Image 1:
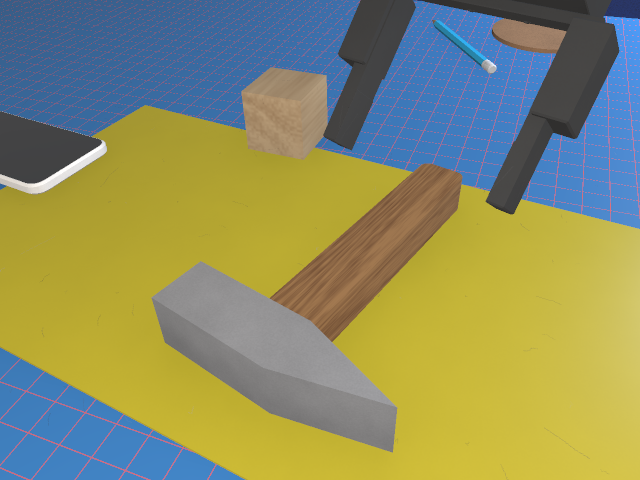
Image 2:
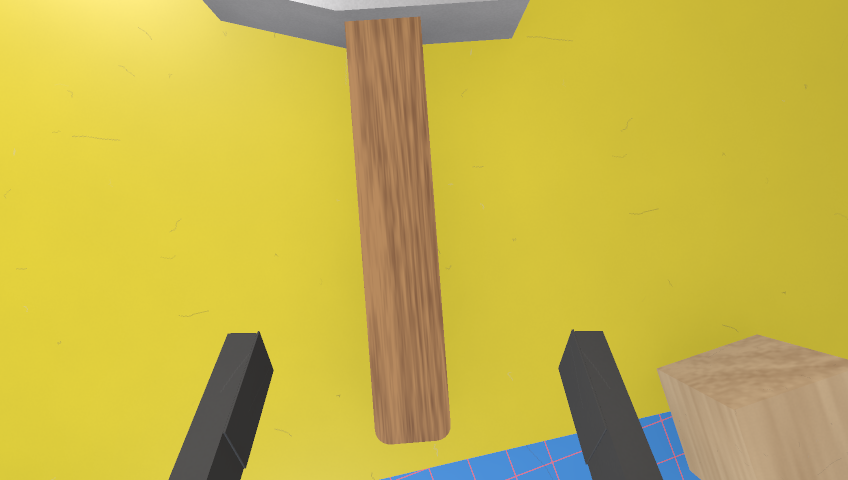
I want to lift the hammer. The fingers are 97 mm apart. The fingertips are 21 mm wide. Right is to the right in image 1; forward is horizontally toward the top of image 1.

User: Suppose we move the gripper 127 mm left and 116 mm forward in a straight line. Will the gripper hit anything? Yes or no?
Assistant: Yes
